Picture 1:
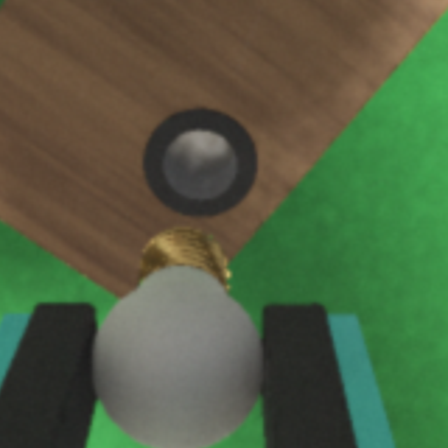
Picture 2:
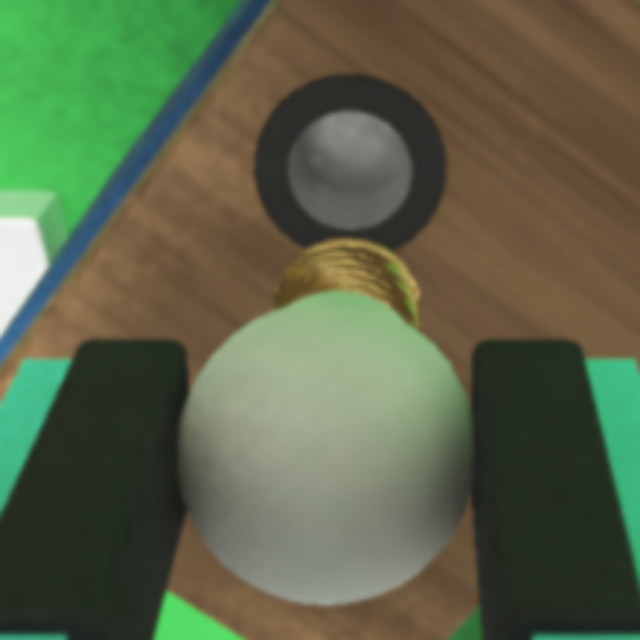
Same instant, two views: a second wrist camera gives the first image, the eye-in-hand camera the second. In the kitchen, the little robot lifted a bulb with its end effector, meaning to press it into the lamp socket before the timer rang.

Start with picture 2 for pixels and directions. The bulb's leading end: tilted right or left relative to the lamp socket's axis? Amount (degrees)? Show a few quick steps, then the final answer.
Leading end at (348, 304)
30 mm back along its center line: (326, 459)
If it were straight, that would be at (332, 461)
The difference has a component of 6.1 px left
At about 13.51 px/mm, that's 6.1 / 13.51 = 0.5 mm
Its back end leans asin(0.5 / 30) = 1° that way, so its leading end points right
So: right, 1 degree
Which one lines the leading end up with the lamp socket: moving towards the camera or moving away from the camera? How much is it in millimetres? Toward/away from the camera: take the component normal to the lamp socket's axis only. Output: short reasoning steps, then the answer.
Picture 2: leading end at (348, 304), lamp socket at (350, 171)
Picture 1: leading end at (183, 264), lamp socket at (200, 165)
Let g be the gap along the axis, d the offset away from picture 2's camera, and s the offset to the right in picture 2
s ≈ 1.4 mm
In picture 2 it looks 12.4 mm out along the axis: 0.3 g + 0.95 d - 0.01 s = 12.4
In picture 1 it looks 15.8 mm out along the axis: 0.35 g - 0.94 d - 0.04 s = 15.8
Solving: g = 43.5 mm, d = -0.7 mm
So: away, 0.7 mm
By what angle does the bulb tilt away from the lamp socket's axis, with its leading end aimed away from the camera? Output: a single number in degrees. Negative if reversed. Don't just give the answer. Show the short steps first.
Leading end at (348, 304)
30 mm back along its center line: (326, 459)
If it were straight, that would be at (332, 461)
The difference has a component of 1.0 px towards the camera
At about 12.01 px/mm, that's 1.0 / 12.01 = 0.1 mm
Its back end leans asin(0.1 / 30) = 0° that way
So: 0
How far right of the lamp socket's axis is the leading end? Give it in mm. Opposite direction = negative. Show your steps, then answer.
Leading end at (348, 304), lamp socket at (350, 171)
Gap along the axis ≈ 43.5 mm
Pushed straight in, it lands at (362, 167)
Its miss has a component of 11.4 px right
Scale that way ≈ 8.16 px/mm
Offset = 11.4 / 8.16 = 1.4 mm
So: 1.4
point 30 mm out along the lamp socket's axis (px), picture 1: (195, 226)
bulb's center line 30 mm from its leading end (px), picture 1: (177, 371)
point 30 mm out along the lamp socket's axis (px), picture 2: (339, 258)
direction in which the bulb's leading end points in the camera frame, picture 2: [0.01, -0.32, 0.95]
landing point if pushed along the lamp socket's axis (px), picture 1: (193, 168)
